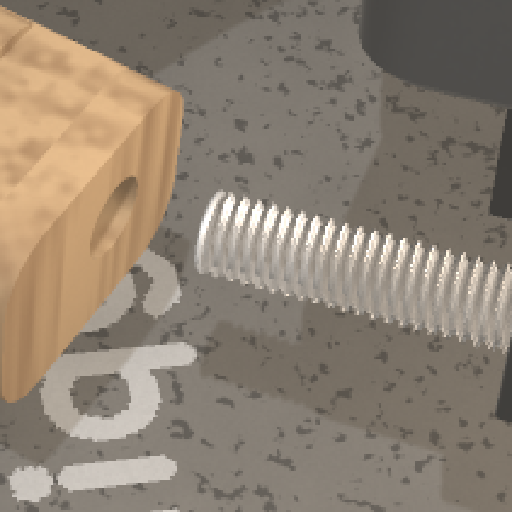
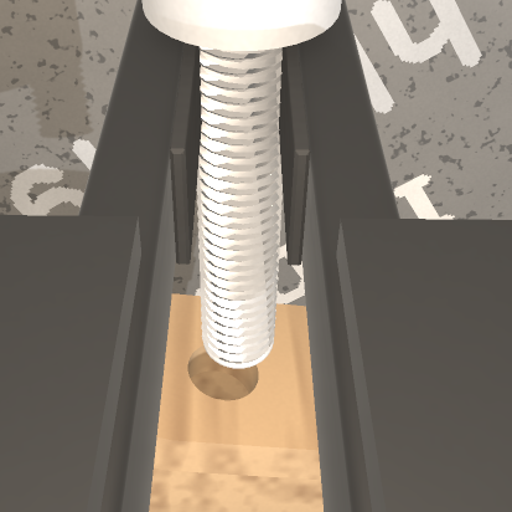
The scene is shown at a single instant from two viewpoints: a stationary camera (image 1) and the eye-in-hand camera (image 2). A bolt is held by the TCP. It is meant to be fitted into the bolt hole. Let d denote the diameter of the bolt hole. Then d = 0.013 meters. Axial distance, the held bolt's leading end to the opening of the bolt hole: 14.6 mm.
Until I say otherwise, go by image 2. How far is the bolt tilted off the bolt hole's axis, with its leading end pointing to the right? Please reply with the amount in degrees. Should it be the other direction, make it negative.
+9

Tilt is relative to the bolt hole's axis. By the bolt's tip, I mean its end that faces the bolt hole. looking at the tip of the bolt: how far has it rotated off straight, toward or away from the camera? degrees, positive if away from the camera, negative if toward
+8°

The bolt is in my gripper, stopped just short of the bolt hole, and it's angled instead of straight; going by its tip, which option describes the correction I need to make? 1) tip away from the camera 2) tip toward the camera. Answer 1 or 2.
2

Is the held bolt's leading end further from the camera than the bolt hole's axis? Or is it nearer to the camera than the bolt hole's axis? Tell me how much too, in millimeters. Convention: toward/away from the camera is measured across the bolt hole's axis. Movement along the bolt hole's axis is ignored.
Nearer, 6 mm

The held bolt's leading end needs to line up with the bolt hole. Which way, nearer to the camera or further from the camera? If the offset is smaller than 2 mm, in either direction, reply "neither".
Further

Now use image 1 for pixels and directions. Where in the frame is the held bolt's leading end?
(208, 231)

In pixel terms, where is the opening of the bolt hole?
(113, 217)

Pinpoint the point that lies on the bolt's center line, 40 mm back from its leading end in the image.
(494, 306)

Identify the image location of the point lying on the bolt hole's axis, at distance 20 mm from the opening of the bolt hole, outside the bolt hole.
(236, 279)

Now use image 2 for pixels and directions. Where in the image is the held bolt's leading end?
(238, 339)

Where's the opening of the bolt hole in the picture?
(223, 370)

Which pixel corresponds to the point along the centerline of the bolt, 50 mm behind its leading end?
(240, 79)

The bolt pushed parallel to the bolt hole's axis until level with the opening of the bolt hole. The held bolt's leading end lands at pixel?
(223, 400)

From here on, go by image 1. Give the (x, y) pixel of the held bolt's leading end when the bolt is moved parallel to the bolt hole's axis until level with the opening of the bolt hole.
(117, 185)

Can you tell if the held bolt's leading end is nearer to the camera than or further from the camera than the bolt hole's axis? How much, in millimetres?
Nearer, 5 mm

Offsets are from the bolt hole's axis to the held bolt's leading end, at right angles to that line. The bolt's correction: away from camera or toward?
Away from the camera.
